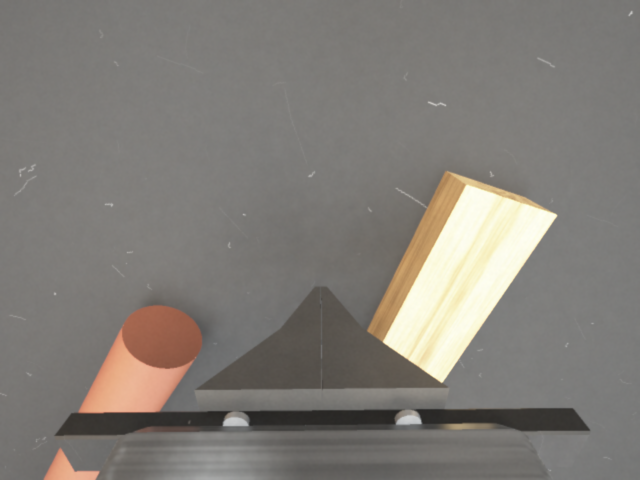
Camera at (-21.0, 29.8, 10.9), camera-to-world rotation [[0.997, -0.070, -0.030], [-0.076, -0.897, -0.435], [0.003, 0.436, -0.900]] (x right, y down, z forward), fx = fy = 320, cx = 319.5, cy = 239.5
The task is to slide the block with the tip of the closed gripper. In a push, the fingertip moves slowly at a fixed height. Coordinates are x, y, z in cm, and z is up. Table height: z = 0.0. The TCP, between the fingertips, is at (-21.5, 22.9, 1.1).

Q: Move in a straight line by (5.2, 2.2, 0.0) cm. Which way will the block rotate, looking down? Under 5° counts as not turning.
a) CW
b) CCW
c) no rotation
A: a

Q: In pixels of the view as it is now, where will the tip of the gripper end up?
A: (469, 230)

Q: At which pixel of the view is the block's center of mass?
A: (435, 299)
